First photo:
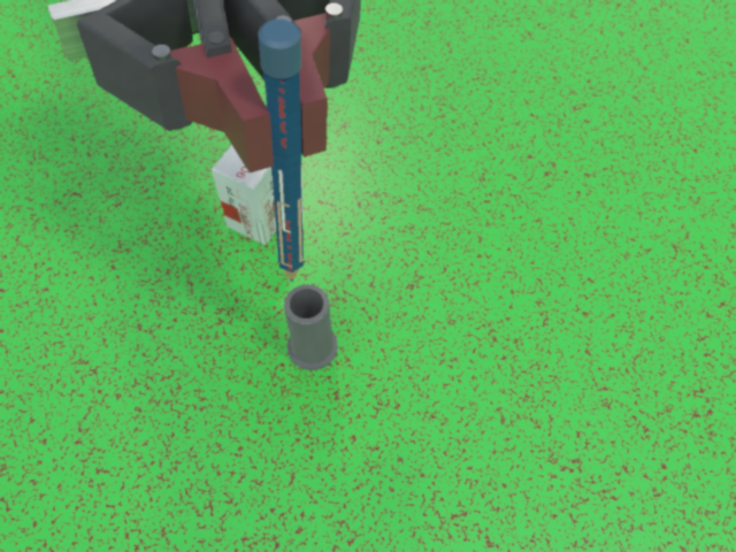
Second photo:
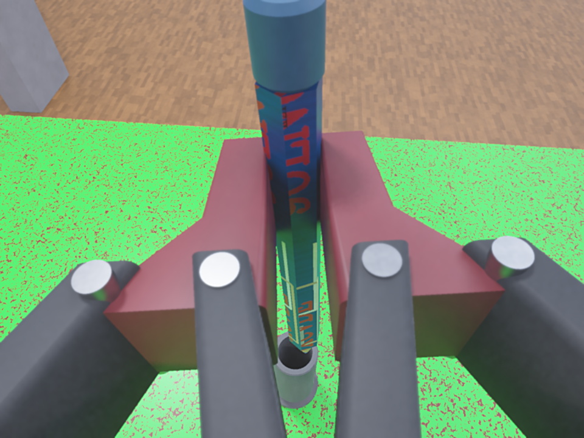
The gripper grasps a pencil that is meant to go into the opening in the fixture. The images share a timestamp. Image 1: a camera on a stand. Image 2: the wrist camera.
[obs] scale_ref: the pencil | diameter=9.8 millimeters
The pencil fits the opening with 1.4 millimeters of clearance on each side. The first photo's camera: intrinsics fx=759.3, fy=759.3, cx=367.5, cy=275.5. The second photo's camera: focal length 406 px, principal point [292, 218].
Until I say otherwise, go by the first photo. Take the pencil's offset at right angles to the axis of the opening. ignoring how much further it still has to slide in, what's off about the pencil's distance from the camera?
it's too far
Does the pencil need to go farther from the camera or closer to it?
Closer to the camera, by 3.6 mm.
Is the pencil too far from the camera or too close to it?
Too far from the camera, by 3.6 mm.
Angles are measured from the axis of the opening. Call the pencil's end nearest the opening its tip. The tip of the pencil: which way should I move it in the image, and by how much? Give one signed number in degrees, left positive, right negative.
-3°
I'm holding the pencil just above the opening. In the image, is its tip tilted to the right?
No
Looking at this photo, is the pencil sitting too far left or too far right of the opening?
It's sitting too far left.
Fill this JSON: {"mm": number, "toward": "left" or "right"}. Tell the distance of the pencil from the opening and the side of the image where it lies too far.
{"mm": 4.1, "toward": "left"}
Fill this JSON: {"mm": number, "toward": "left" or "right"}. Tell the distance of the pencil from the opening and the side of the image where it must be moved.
{"mm": 4.1, "toward": "right"}
